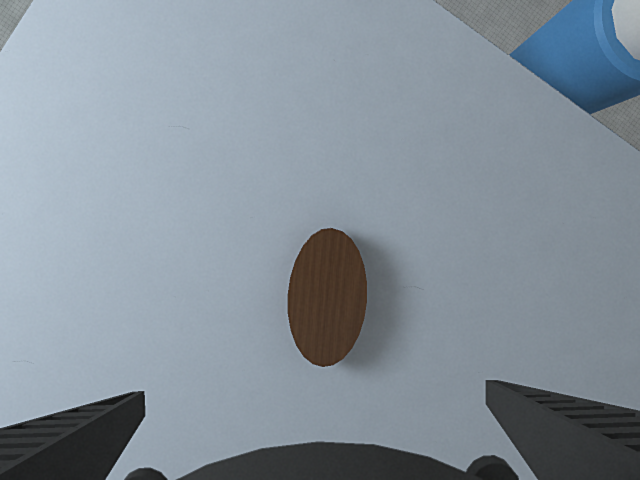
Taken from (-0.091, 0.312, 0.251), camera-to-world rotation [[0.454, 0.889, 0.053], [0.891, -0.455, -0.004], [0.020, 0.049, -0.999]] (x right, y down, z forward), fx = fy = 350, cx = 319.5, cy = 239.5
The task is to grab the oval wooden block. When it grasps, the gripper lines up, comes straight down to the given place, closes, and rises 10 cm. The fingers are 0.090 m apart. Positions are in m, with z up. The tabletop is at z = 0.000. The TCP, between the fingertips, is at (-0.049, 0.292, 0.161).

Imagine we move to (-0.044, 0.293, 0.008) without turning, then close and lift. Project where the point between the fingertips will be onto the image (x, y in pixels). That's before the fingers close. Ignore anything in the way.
(318, 294)

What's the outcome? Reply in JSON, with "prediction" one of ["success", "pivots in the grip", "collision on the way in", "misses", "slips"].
{"prediction": "success"}

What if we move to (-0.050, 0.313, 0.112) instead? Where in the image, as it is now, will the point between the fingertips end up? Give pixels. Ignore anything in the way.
(360, 312)

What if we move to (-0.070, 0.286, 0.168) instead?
(254, 347)

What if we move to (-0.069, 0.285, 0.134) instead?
(271, 315)

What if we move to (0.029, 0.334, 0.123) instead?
(505, 473)
